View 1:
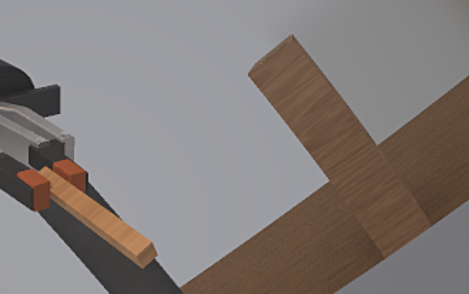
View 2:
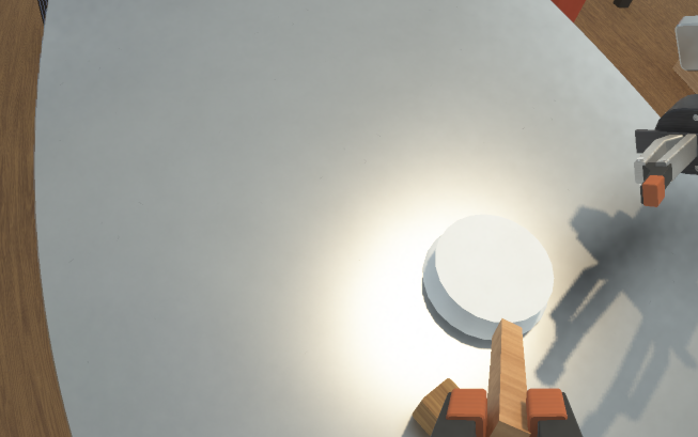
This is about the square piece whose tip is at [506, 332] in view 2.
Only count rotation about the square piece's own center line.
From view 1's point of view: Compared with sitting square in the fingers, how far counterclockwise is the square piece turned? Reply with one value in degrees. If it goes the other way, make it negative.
27
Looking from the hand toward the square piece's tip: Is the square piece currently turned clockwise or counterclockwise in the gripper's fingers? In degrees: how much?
clockwise, 27°
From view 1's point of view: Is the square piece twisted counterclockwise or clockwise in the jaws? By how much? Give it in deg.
counterclockwise, 27°
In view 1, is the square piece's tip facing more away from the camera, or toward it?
toward
